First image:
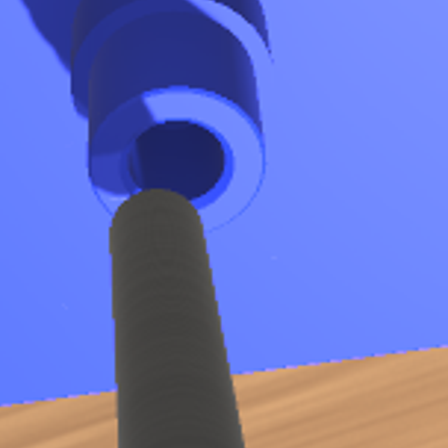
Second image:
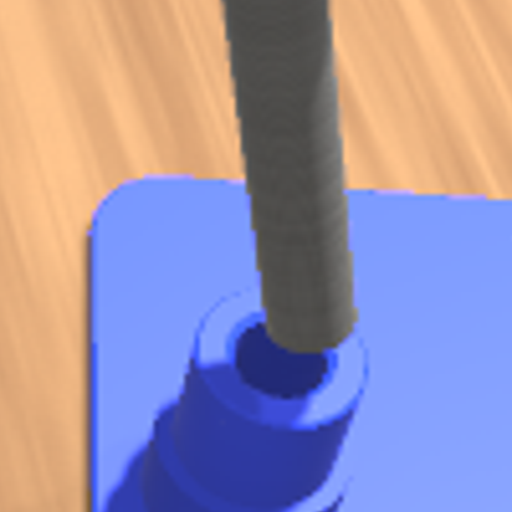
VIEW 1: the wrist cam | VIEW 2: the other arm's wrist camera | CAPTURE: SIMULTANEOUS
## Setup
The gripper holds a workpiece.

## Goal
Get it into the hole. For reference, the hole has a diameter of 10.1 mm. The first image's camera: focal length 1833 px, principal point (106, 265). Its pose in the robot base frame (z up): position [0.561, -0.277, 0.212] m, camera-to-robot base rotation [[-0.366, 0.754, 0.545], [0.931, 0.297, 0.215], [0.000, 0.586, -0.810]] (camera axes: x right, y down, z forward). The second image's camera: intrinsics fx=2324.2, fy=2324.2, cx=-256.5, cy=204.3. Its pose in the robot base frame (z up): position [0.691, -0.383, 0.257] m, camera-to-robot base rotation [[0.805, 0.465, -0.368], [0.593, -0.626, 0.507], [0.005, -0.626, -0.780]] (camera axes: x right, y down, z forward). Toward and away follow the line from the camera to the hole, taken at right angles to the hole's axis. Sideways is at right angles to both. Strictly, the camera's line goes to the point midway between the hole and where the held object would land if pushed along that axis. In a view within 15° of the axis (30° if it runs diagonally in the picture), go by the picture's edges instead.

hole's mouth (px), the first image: (176, 166)
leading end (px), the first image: (156, 233)
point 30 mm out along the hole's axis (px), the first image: (187, 348)
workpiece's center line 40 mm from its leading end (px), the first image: (176, 407)
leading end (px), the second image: (310, 318)
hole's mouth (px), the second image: (281, 354)
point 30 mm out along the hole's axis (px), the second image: (339, 175)
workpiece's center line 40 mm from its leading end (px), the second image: (279, 38)
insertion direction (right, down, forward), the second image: [0.00, 0.63, 0.78]
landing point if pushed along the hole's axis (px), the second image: (292, 374)
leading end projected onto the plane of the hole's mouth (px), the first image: (154, 177)
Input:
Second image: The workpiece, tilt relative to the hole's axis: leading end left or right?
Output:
right
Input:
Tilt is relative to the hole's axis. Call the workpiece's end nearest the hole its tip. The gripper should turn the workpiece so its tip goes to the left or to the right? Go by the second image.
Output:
So the tip goes to the left.
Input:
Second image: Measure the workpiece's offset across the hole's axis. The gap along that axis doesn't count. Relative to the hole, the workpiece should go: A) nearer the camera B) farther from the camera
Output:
B
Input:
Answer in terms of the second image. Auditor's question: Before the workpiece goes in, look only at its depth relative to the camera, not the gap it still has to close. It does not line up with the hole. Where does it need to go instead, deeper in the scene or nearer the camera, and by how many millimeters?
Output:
Deeper in the scene, 2.1 mm
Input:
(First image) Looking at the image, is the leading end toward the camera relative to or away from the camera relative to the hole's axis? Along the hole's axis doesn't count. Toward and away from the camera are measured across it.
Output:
away
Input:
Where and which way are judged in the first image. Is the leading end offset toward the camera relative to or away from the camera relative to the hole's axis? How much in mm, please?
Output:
away, 1.2 mm
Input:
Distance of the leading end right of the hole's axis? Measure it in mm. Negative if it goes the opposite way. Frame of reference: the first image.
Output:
-2.4
